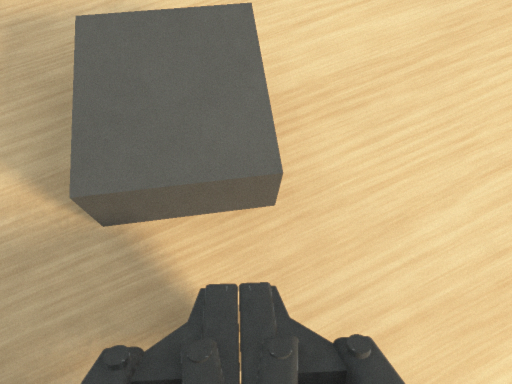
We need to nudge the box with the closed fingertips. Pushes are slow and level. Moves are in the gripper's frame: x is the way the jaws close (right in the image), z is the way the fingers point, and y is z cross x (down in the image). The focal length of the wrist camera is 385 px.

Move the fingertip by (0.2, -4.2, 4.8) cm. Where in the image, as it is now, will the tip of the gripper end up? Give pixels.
(240, 108)

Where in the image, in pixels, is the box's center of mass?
(178, 113)

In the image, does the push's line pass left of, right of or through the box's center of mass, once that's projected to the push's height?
Right of it

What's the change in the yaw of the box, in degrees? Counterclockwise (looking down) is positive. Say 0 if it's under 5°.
27
